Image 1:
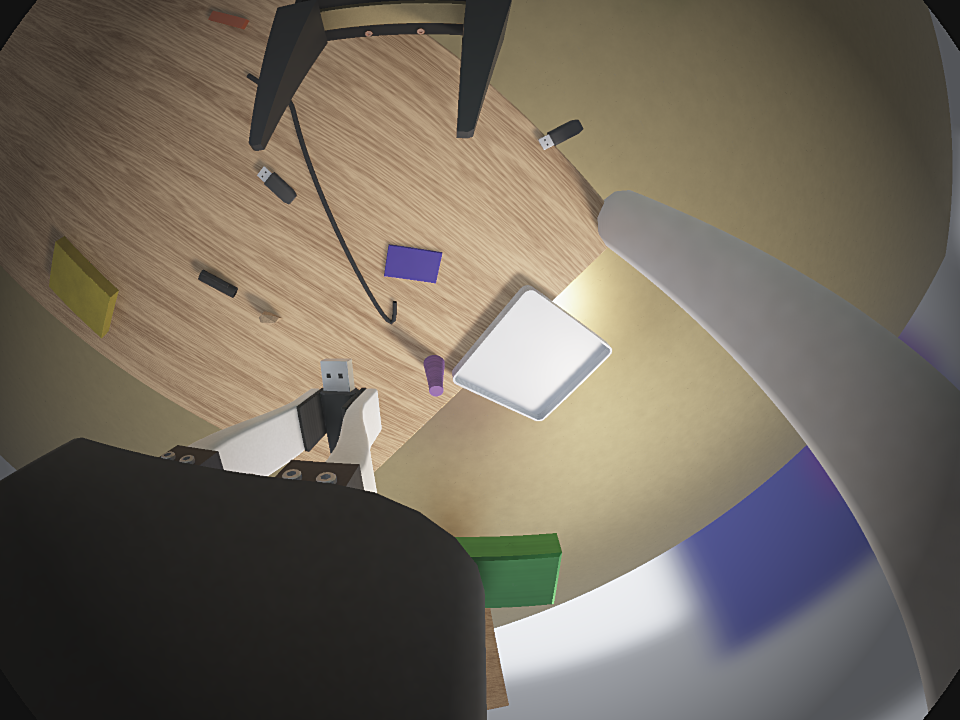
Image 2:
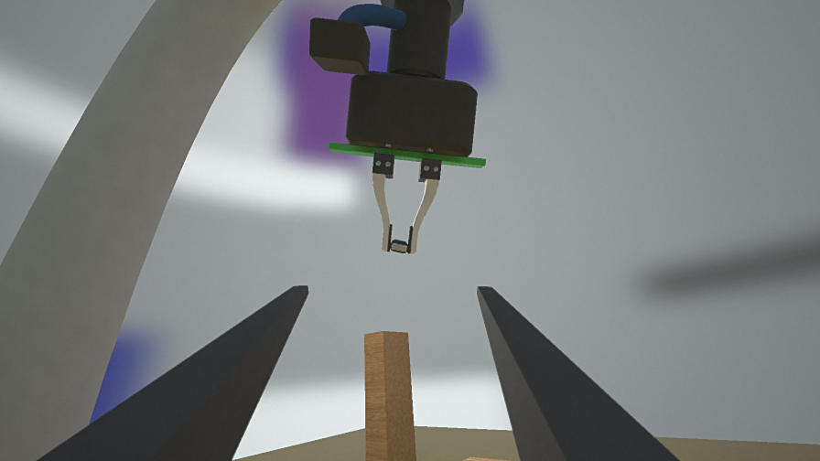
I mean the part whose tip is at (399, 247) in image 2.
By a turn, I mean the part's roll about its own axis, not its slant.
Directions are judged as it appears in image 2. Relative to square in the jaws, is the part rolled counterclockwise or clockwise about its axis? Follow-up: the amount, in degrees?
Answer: 7° clockwise
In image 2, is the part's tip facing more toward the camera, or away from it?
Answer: Toward
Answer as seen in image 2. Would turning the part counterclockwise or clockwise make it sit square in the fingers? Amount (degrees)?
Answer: 7° counterclockwise
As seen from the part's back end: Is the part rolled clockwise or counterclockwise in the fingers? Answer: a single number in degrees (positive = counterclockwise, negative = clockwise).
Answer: 7
